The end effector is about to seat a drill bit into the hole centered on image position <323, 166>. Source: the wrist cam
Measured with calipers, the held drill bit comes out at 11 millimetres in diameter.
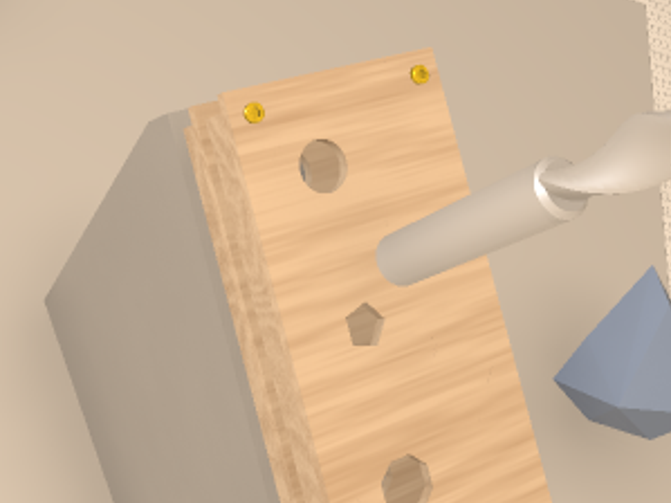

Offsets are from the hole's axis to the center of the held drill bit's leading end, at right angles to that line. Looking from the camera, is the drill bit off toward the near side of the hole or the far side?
Far side
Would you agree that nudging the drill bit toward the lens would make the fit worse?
No
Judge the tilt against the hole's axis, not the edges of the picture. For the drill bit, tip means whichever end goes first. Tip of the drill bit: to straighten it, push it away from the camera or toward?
Away
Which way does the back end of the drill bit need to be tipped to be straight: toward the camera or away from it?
The back end needs to be tipped toward the camera.
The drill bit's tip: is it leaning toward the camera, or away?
toward
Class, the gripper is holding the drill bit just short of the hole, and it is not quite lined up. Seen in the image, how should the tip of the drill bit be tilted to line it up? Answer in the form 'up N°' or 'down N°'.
up 11°
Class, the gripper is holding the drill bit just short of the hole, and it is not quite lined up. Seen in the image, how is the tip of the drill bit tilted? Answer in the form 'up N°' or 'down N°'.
down 11°
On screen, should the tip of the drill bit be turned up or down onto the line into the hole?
up
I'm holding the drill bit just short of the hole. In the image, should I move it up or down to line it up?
up
